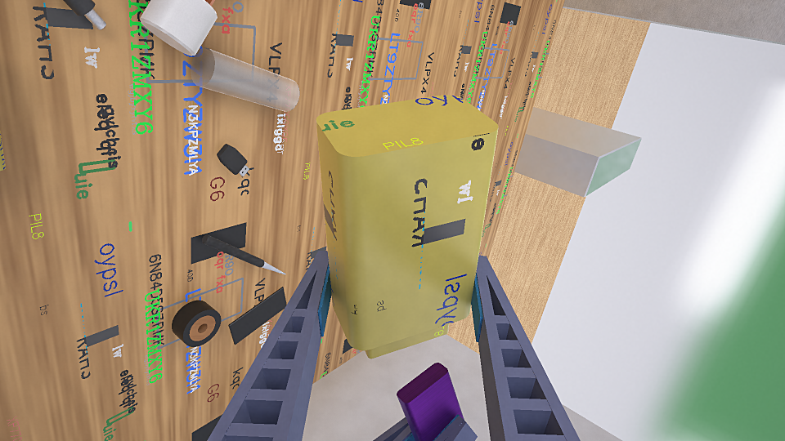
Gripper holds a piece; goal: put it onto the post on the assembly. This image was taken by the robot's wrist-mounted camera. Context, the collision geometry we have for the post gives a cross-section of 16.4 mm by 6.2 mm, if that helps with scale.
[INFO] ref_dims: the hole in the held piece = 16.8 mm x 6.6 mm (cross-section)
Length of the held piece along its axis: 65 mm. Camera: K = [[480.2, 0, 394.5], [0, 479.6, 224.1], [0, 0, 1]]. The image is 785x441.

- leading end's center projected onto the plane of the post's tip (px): (414, 366)
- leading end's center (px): (400, 328)
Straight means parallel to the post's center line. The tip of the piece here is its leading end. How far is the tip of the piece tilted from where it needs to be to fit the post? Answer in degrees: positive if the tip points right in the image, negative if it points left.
-15°
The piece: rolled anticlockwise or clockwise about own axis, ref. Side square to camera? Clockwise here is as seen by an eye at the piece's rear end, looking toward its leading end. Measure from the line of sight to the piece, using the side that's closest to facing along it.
anticlockwise
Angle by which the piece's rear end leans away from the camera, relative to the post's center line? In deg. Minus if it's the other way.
-13
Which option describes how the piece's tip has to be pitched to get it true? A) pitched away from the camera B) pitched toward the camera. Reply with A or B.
B
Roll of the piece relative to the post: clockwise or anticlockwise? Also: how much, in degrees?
clockwise, 13°
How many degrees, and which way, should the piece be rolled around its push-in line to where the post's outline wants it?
13° counterclockwise.
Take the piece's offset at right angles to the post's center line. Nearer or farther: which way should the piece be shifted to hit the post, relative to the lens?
Nearer
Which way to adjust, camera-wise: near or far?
Near.
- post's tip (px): (422, 382)
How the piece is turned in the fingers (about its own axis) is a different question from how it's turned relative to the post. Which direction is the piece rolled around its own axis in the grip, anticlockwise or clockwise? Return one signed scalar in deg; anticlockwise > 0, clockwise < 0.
+25
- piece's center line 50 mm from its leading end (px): (404, 181)
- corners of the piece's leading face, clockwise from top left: (351, 323), (427, 300), (449, 333), (369, 360)
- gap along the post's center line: 15.3 mm
